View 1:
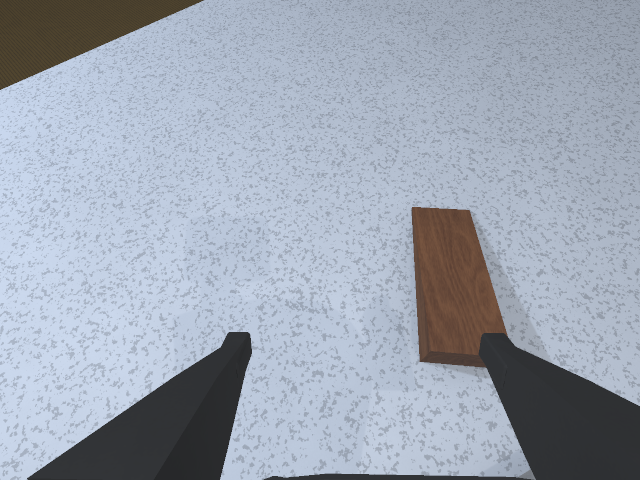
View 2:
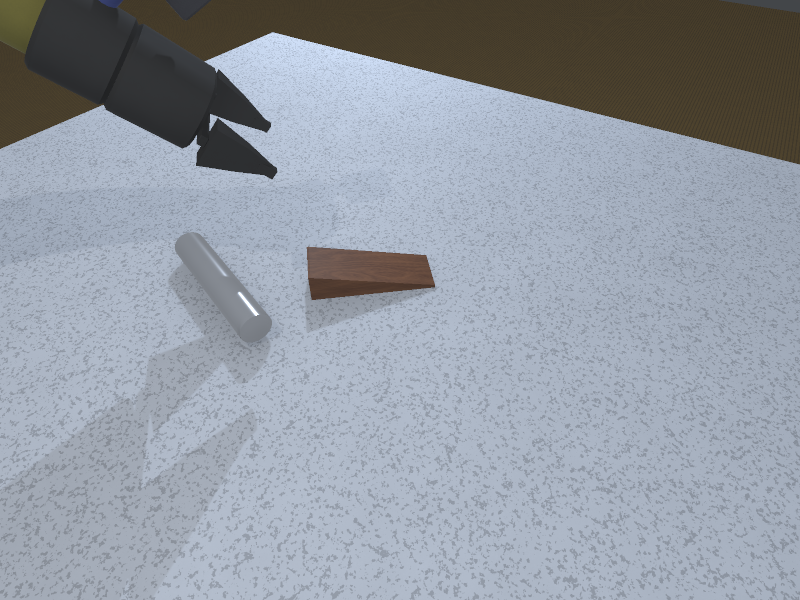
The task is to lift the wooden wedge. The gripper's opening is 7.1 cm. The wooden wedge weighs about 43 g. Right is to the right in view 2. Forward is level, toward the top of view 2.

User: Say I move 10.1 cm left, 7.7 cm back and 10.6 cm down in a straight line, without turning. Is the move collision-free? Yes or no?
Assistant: No
